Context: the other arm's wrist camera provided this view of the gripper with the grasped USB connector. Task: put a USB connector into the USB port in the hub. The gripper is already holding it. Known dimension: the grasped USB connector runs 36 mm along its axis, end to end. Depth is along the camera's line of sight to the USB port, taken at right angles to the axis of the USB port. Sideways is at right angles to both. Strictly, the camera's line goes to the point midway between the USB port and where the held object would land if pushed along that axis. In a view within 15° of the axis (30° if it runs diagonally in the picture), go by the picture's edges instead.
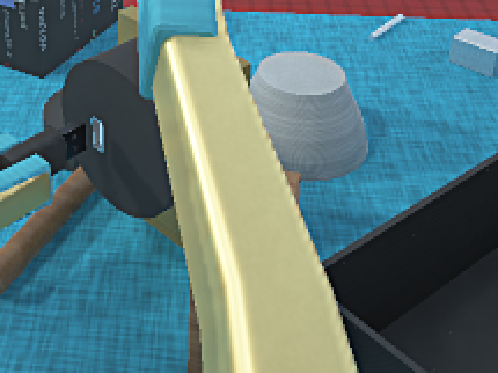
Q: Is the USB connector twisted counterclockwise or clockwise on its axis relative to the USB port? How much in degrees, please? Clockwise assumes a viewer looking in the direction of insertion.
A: Hard to tell from this view: somewhere between 4.0 degrees clockwise and 30.0 degrees counterclockwise. A closer look or another angle would help.
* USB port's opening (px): (97, 134)
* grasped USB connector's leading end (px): (82, 134)
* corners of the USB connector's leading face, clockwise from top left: (77, 118), (85, 123), (86, 149), (79, 144)
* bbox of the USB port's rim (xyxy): [92, 117, 102, 151]
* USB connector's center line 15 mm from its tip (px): (52, 150)
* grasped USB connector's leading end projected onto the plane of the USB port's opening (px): (97, 126)
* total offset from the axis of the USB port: 3.8 mm
